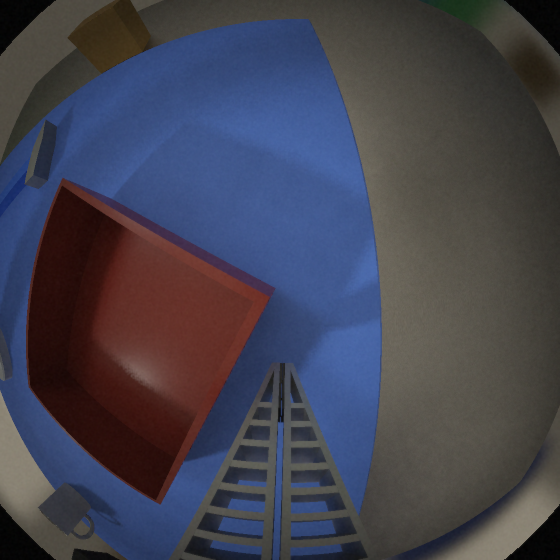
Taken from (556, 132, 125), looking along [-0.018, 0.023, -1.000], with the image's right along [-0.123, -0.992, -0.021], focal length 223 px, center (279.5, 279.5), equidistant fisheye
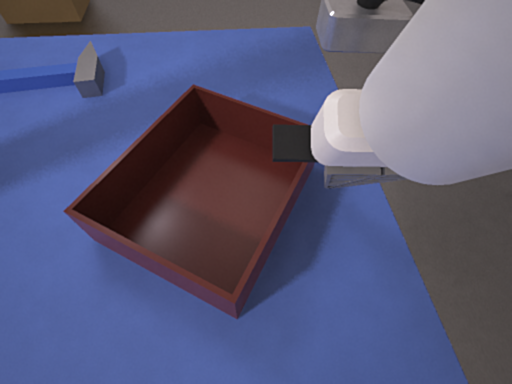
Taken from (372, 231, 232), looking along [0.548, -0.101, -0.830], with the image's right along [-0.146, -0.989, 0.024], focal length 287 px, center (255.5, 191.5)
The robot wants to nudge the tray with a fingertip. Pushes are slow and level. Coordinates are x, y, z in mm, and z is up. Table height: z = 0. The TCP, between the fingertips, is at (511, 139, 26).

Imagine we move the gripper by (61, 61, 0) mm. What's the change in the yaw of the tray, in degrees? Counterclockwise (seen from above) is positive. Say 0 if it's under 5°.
29

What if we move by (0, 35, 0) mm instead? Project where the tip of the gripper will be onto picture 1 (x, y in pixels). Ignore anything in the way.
(212, 376)
